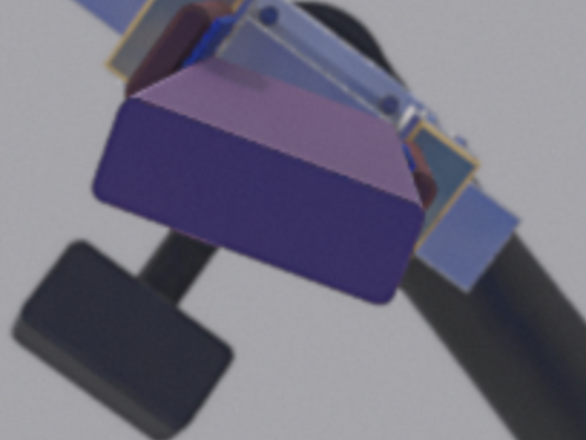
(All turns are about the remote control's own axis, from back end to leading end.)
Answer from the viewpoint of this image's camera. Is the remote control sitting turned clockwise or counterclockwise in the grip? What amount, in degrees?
counterclockwise, 15.9°
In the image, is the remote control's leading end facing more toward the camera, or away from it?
toward
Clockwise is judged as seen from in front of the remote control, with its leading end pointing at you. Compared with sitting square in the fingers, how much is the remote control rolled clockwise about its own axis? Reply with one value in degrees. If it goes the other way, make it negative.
-15.9
